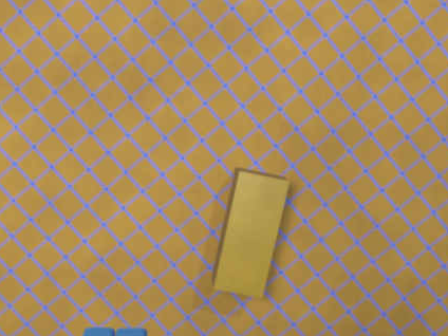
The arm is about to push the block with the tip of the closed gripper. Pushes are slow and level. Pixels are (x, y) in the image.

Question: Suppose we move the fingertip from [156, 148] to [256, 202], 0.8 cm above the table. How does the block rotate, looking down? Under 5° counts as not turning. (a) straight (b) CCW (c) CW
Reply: c
